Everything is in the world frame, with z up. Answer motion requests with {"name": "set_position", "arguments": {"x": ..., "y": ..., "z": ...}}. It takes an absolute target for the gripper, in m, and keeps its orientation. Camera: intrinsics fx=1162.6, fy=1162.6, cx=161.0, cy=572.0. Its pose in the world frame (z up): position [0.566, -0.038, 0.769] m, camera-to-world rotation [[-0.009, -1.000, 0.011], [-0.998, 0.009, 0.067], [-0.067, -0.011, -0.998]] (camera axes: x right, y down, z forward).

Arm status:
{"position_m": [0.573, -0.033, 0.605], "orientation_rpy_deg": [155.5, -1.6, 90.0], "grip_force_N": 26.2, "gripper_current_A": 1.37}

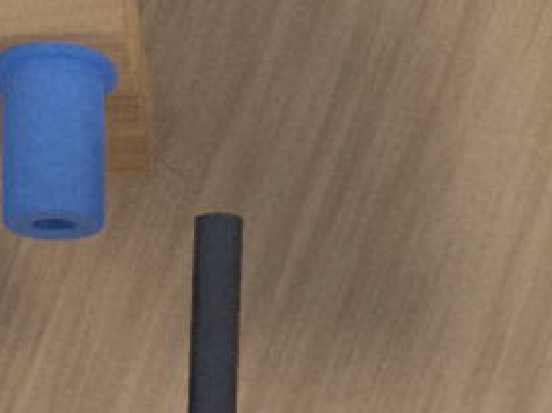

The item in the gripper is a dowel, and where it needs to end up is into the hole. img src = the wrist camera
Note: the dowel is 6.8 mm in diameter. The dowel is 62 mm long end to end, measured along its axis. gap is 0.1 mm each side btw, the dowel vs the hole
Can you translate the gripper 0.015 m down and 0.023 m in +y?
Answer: {"name": "set_position", "arguments": {"x": 0.573, "y": -0.010, "z": 0.590}}
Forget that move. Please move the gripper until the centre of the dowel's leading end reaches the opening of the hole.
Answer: {"name": "set_position", "arguments": {"x": 0.582, "y": -0.005, "z": 0.575}}
